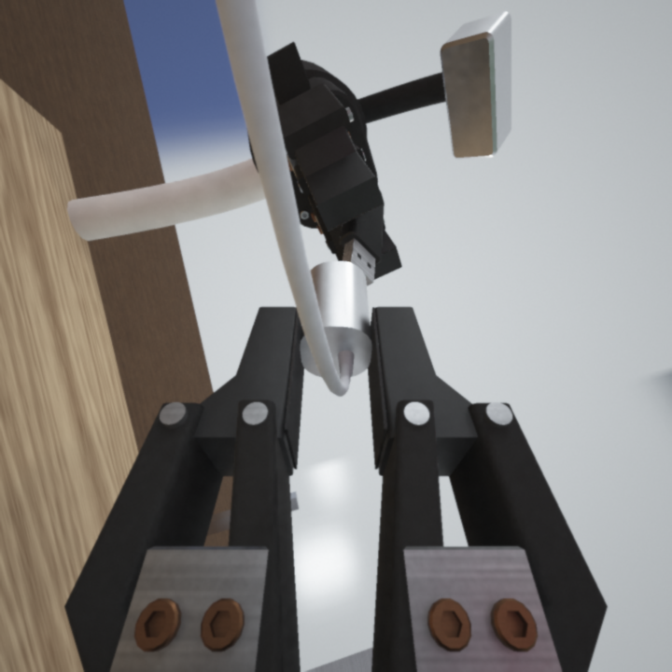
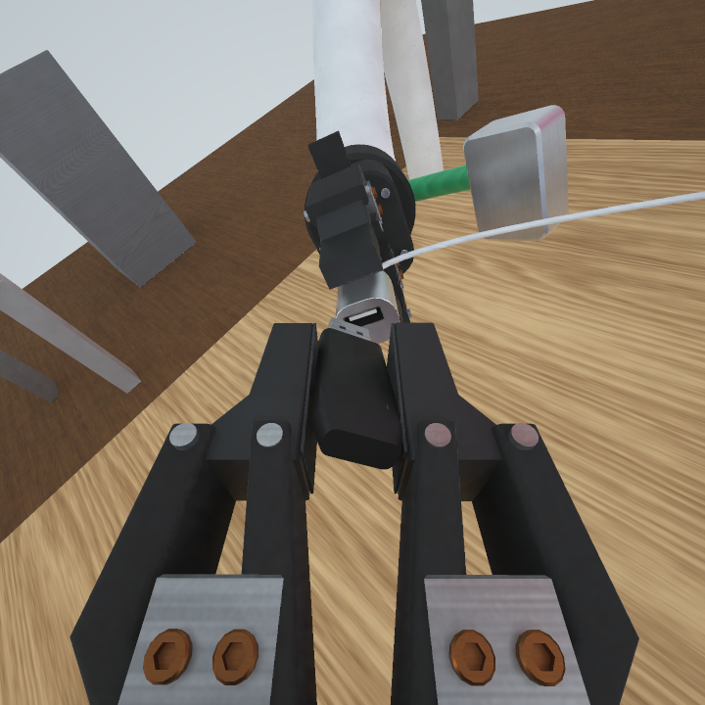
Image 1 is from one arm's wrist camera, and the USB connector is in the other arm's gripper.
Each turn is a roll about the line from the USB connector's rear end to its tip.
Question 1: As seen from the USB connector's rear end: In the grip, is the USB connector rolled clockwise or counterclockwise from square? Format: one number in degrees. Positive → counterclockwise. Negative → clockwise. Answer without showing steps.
-21
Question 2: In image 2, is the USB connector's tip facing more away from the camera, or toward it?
Away
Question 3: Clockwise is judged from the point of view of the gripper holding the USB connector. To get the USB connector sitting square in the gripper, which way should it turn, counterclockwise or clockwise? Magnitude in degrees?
21° counterclockwise
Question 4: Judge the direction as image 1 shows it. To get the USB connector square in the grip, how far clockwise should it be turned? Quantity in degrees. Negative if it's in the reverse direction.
21
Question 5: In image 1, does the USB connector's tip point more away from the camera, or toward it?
Toward
